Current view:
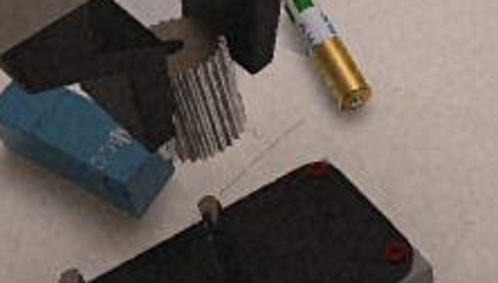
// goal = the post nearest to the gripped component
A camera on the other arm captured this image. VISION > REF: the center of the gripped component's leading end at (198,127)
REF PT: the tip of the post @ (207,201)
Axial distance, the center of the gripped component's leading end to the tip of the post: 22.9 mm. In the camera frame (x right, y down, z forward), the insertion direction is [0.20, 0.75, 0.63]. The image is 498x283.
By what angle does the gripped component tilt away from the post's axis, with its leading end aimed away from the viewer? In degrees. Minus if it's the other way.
0

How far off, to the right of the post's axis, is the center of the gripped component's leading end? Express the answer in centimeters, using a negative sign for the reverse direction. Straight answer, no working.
0.4

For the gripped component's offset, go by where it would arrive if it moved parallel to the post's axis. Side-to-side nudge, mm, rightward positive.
-4 mm

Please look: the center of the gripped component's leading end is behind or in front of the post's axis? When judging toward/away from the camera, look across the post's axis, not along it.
in front

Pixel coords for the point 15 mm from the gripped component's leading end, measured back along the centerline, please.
(179,72)

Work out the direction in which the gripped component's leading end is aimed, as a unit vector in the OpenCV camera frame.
[0.20, 0.75, 0.63]

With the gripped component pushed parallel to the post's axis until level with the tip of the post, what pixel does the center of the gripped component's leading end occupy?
(223,199)

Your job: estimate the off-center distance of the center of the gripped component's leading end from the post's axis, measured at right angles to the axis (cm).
0.4
